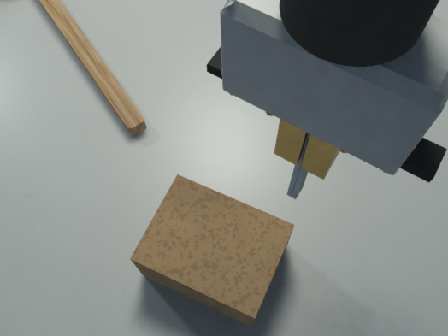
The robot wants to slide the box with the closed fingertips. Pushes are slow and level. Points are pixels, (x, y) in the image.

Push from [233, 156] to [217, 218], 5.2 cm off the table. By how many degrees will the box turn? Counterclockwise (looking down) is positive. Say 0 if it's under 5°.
0
